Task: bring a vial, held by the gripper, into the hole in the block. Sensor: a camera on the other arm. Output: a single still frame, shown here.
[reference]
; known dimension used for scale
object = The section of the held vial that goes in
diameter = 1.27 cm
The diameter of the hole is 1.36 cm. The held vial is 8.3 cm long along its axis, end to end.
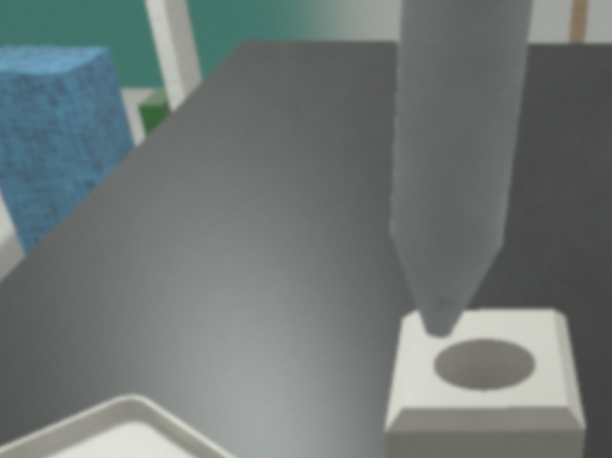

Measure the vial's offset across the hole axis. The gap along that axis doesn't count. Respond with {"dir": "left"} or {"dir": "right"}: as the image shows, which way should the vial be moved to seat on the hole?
{"dir": "right"}
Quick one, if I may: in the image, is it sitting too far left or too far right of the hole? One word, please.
left
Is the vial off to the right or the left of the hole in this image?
The left
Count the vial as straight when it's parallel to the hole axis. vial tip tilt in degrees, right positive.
-7.6
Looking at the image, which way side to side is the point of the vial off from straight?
Left
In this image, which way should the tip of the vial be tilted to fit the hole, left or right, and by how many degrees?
Right, 7.6 degrees
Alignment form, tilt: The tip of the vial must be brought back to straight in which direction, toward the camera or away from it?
The tip must be brought back 5.4° away from the camera.
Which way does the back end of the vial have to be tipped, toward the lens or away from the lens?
Toward the lens
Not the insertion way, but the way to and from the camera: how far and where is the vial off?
3 mm too close to the camera
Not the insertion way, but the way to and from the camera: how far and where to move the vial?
3 mm farther from the camera
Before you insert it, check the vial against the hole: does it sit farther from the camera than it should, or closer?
Closer
